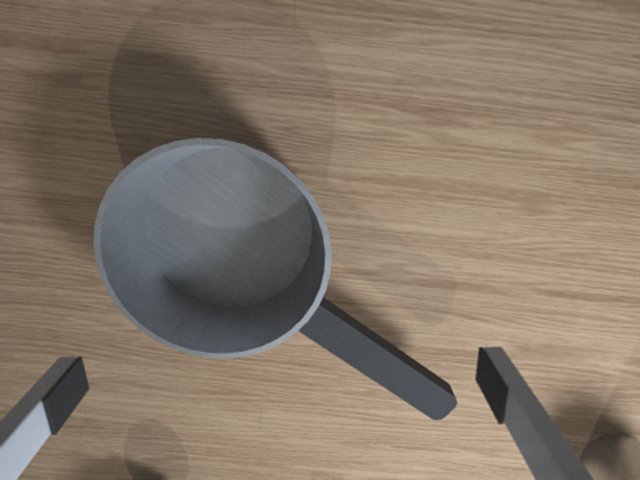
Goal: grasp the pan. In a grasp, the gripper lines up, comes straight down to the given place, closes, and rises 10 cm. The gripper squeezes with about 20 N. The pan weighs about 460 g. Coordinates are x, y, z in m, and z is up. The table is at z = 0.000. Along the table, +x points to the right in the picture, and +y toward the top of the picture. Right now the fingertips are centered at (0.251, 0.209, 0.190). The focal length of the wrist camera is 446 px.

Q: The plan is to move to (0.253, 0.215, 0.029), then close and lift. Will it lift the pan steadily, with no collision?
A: No

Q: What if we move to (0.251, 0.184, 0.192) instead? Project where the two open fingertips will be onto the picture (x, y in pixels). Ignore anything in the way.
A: (100, 461) and (467, 452)

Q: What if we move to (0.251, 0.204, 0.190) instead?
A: (90, 391) and (473, 382)

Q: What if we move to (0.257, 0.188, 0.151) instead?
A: (172, 353) and (449, 346)

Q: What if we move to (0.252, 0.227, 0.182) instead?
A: (94, 291) and (482, 282)

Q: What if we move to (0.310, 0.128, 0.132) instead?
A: (327, 450) and (548, 444)

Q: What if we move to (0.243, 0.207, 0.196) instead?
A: (39, 397) and (450, 387)
